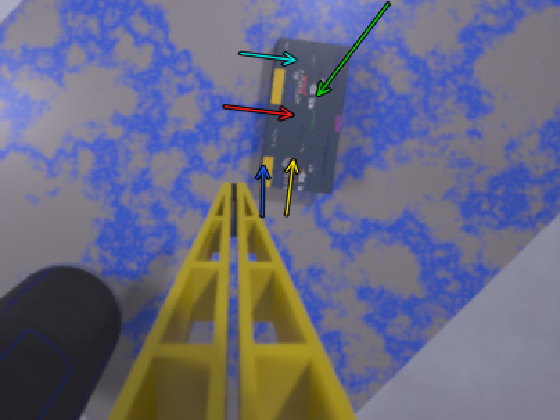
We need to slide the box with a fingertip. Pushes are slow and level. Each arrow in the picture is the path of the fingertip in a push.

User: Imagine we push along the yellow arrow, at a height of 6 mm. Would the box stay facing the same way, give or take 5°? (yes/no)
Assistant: yes
